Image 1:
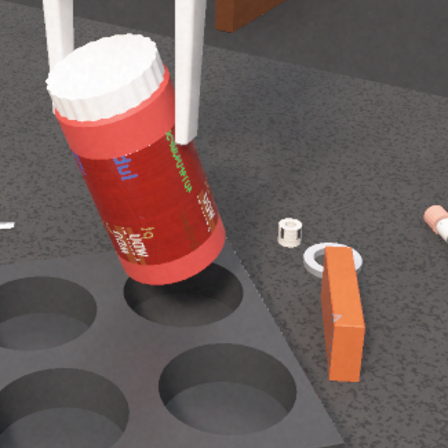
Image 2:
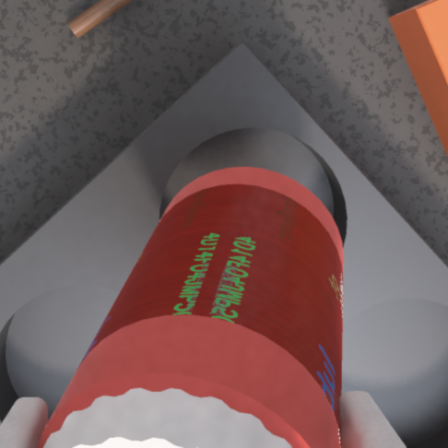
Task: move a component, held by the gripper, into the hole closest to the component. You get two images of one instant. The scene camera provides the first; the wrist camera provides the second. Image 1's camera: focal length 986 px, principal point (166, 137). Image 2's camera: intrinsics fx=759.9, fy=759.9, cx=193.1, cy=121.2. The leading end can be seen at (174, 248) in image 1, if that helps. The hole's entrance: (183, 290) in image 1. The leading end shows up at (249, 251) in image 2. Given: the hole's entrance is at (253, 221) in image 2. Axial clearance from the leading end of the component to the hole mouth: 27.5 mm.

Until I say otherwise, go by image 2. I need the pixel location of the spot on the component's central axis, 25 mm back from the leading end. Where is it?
(237, 293)
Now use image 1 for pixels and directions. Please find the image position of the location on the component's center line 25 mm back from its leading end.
(159, 212)
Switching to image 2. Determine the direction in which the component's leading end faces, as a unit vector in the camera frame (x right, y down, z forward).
[0.19, -0.30, 0.93]
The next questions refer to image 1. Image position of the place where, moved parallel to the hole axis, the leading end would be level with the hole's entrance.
(173, 292)
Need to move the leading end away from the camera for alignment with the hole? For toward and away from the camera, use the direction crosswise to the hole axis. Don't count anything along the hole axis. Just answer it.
Yes
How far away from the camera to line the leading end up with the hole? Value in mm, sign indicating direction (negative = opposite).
2
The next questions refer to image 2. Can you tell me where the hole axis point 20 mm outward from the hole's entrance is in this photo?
(258, 232)
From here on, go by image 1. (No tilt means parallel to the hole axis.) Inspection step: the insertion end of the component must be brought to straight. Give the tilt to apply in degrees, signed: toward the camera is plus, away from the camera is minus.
8°
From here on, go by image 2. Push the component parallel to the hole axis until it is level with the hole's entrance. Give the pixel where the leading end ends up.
(242, 233)
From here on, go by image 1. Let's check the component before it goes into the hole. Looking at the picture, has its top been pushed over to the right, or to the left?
Left
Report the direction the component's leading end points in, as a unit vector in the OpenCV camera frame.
[0.29, 0.79, 0.54]
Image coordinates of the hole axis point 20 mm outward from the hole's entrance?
(183, 258)
